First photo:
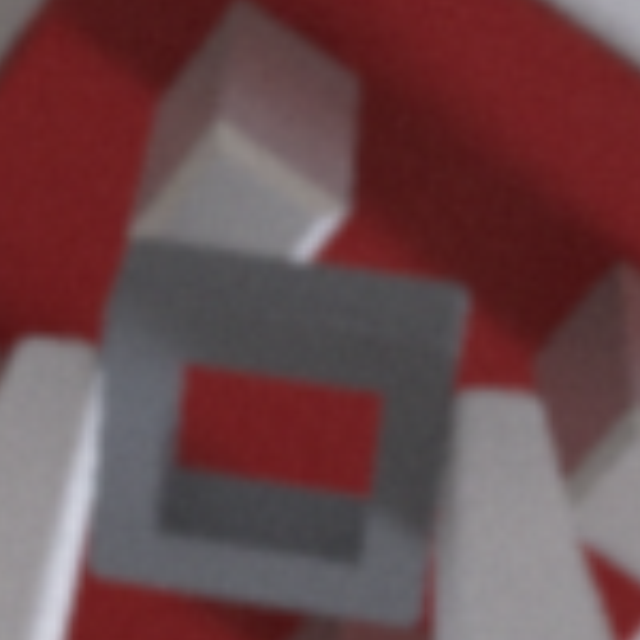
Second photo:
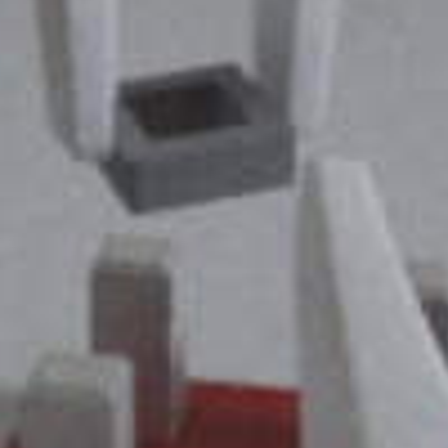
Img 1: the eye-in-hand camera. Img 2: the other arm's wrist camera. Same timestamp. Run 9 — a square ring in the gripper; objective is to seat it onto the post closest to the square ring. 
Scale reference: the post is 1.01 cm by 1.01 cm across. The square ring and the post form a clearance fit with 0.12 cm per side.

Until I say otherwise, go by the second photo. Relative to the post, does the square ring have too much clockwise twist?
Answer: No.
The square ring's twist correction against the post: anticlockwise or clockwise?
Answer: The twist correction is clockwise.
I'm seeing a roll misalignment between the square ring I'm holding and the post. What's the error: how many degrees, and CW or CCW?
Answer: 30° CCW
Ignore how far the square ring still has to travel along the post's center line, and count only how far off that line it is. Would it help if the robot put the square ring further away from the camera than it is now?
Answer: Yes
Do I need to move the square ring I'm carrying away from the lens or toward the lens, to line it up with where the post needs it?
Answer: I need to move it away from the lens.
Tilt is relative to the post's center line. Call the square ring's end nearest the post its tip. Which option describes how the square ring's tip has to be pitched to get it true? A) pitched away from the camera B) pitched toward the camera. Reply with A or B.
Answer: B
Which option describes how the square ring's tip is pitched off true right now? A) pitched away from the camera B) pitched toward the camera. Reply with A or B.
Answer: A
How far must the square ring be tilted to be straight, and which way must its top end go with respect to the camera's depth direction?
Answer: 7 degrees, top end away from the camera
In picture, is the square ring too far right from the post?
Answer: Yes
